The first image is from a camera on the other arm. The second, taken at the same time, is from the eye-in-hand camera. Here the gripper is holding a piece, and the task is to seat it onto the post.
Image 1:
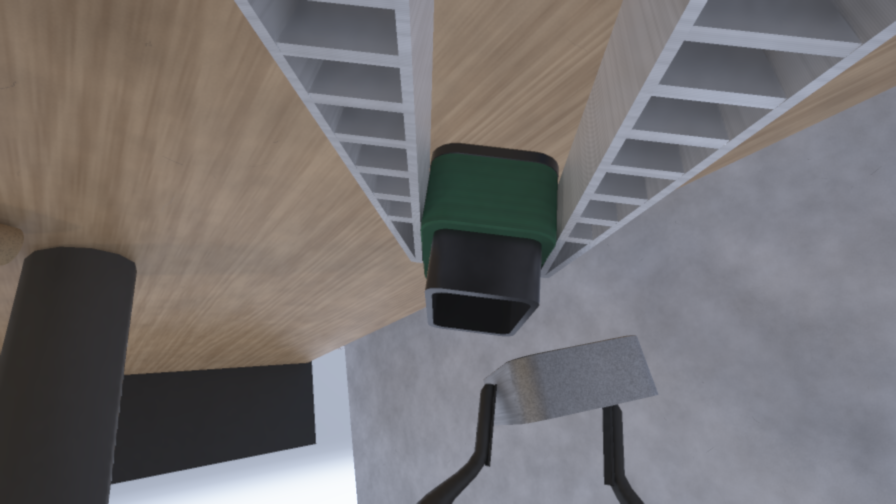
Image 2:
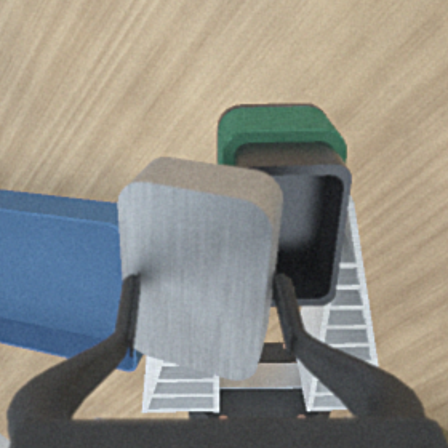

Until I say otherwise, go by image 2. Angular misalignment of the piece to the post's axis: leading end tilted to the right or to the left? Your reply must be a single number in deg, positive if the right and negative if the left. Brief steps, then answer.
Leading end at [208, 254]
10 mm back along its center line: [196, 276]
If it were straight, that would be at [209, 277]
The difference has a component of 12.5 px to the left
At about 4.08 px/mm, that's 12.5 / 4.08 = 3.1 mm
Its back end leans asin(3.1 / 10) = 18° that way, so its leading end points to the right
So: 18

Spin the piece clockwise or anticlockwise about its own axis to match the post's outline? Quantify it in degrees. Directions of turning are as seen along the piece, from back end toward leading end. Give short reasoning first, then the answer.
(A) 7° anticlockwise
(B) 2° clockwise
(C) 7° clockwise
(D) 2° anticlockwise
Across its leading end, its midline runs from [145, 240] to [275, 268]
Matched to the post, that would run from [146, 243] to [275, 265]
So it's rolled about 2° clockwise
So: D

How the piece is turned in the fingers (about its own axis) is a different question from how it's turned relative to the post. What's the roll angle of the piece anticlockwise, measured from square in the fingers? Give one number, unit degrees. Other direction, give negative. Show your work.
Across its leading end, its midline runs from [145, 240] to [275, 268]
Square in the fingers, that would run from [145, 241] to [275, 267]
So it's rolled about 0°
So: 0

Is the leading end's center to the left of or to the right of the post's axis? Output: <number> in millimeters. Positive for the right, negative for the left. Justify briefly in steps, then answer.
Leading end at [208, 254], post at [289, 241]
Gap along the axis ≈ 9.9 mm
Pushed straight on, it lands at [207, 233]
Its miss has a component of 80.0 px to the left
Scale that way ≈ 3.56 px/mm
Offset = 80.0 / 3.56 = 22.5 mm
So: -22.5

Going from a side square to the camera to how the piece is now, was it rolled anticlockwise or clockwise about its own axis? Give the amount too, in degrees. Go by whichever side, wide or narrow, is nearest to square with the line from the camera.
Anticlockwise, 20°

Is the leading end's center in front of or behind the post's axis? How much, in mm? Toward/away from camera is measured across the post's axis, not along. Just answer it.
In front, 7.4 mm

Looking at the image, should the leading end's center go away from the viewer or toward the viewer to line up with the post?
Away
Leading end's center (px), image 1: [549, 360]
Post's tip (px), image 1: [475, 316]
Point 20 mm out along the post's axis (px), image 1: [468, 384]
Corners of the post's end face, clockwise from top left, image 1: [424, 286], [543, 301], [512, 337], [428, 326]
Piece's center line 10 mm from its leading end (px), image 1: [558, 395]
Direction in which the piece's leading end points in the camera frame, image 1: [-0.20, -0.91, 0.37]
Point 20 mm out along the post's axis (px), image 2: [304, 287]
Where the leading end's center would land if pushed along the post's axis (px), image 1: [549, 328]

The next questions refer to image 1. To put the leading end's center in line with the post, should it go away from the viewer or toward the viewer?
Toward
